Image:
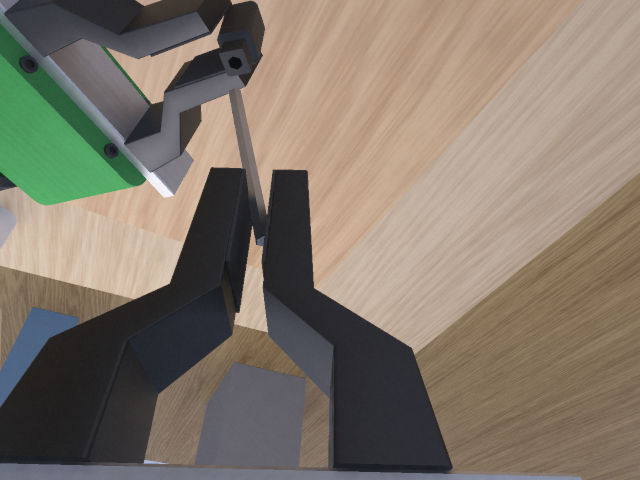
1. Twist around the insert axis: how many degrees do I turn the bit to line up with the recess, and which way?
14°, counterclockwise
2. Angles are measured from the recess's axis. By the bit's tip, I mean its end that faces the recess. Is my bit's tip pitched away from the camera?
Yes.
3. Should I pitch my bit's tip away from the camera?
No.
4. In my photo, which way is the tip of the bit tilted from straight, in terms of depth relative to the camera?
Away from the camera
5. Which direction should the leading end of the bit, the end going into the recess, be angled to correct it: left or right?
right
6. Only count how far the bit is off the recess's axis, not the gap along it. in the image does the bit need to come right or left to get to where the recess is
left
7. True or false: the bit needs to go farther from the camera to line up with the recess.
False
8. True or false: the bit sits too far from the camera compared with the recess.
True
